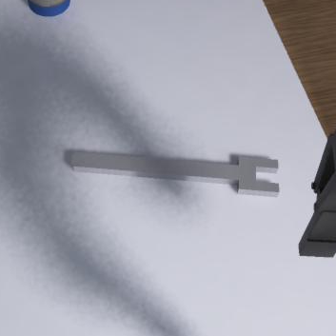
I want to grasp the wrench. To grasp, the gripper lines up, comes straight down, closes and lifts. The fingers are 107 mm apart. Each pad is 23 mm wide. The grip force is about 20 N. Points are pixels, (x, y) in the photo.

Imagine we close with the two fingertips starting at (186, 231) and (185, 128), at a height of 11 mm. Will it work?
No
